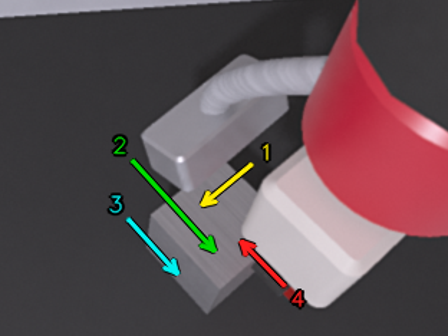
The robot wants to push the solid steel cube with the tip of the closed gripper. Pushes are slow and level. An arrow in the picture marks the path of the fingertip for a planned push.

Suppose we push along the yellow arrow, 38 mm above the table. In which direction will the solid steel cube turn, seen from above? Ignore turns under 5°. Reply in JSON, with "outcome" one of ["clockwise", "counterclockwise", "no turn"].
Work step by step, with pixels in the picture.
The push goes from [251, 164] to [202, 204].
In the picture, it goes mostly left.
The center of mass is at [214, 237]. Projected to the push's height, it's at [216, 231].
The push's line passes above the center of mass.
Pushing left, above the center of mass, turns it counterclockwise.
Answer: {"outcome": "counterclockwise"}
